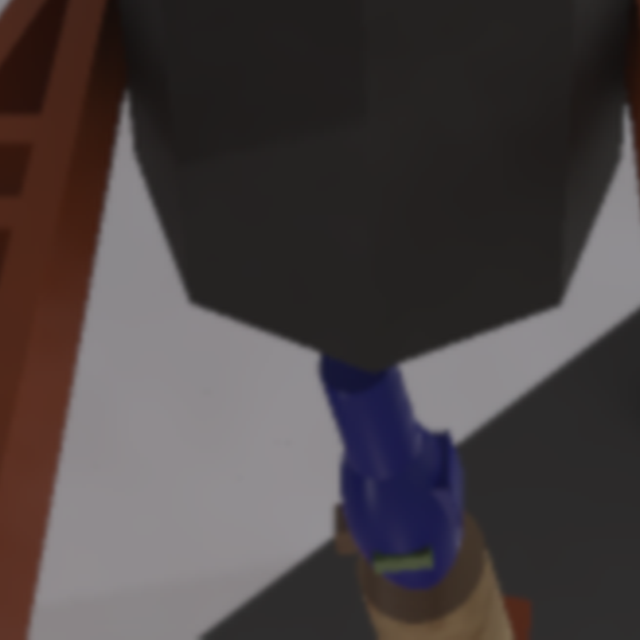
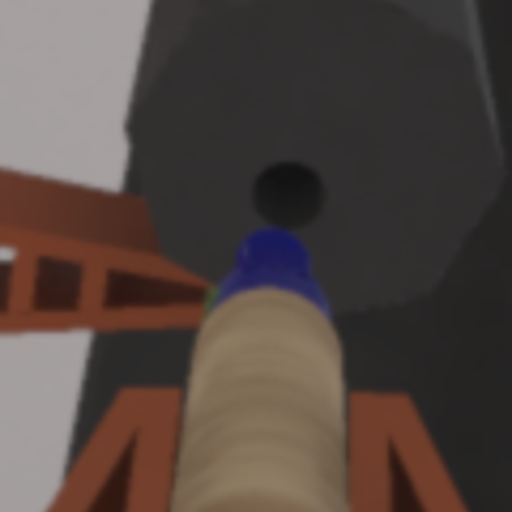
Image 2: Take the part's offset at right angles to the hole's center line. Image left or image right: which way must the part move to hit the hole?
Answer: Image right
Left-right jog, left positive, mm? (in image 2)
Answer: -1.4 mm
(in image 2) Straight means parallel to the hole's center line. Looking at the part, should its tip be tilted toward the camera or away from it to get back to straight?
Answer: toward
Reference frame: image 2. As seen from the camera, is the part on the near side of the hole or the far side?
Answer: near
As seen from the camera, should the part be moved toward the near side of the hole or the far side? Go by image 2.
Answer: far
